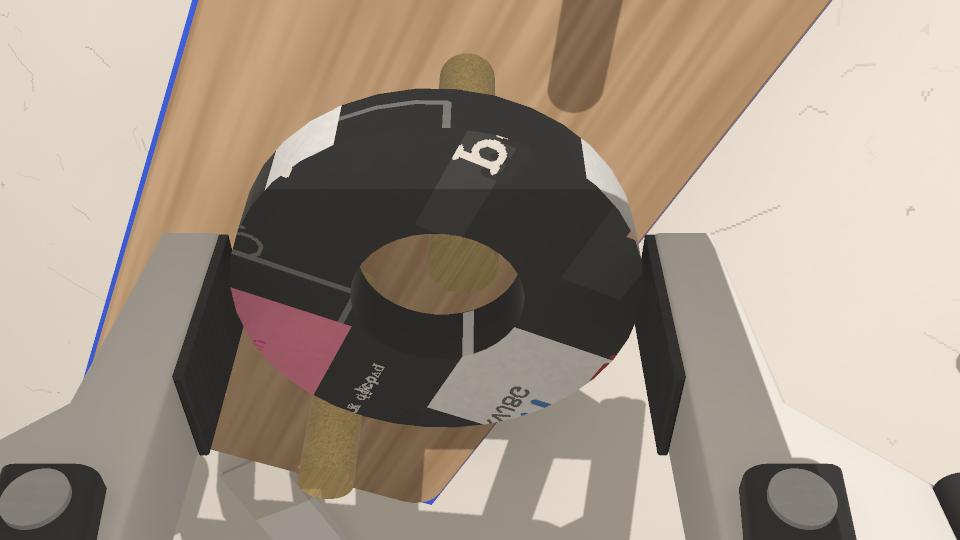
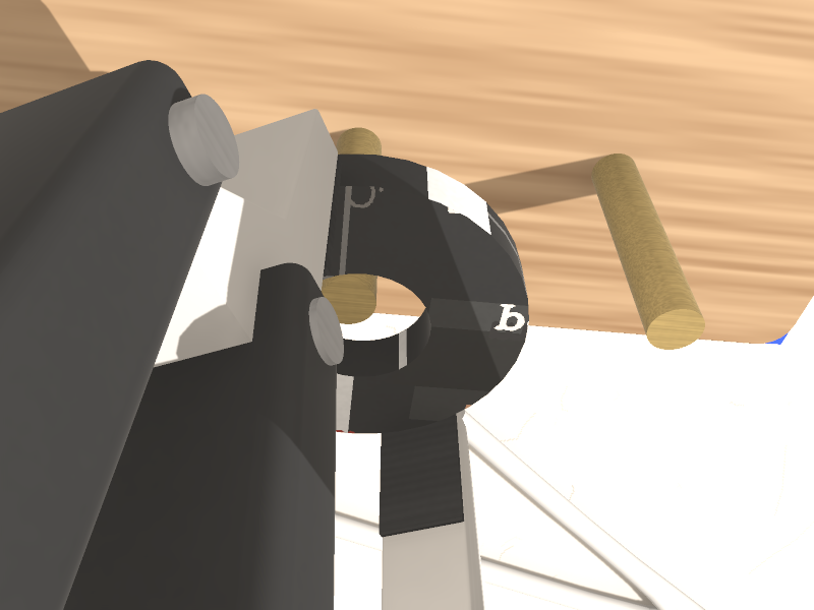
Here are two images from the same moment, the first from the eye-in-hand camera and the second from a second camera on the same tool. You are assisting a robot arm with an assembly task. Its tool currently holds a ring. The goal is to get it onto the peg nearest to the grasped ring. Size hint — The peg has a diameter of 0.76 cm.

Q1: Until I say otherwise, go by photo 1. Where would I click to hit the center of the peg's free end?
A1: [462, 267]
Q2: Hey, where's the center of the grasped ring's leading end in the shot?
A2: [439, 256]
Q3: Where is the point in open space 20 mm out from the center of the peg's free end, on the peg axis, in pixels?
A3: [459, 416]
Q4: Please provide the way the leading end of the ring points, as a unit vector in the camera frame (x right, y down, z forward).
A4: [0.00, -0.67, 0.74]
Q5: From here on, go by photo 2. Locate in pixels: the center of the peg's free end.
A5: [347, 303]
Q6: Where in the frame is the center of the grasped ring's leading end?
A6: [361, 292]
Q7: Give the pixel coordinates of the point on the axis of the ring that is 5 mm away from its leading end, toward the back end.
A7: [359, 320]
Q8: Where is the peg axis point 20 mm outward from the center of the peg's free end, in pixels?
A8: [337, 425]
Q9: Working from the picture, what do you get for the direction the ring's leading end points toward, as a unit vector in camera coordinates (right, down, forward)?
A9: [0.00, -0.67, 0.74]
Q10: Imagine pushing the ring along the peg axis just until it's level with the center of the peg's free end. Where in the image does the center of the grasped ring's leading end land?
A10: [361, 284]
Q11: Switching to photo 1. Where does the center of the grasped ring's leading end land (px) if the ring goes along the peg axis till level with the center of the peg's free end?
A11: [440, 246]
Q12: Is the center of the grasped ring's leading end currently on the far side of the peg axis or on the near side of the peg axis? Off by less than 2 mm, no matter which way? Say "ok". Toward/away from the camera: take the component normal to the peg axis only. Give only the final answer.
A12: near side
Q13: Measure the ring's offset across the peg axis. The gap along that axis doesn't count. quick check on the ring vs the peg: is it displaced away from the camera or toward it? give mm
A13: toward the camera, 2.8 mm
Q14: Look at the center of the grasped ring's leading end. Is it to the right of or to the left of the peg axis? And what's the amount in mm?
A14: left, 2.5 mm
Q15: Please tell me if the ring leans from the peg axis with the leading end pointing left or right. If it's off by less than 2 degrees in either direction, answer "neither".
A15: neither
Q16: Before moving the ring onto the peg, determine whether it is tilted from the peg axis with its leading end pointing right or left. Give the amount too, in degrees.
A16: 0 degrees
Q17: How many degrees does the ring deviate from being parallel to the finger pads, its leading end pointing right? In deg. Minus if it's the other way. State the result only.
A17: 0
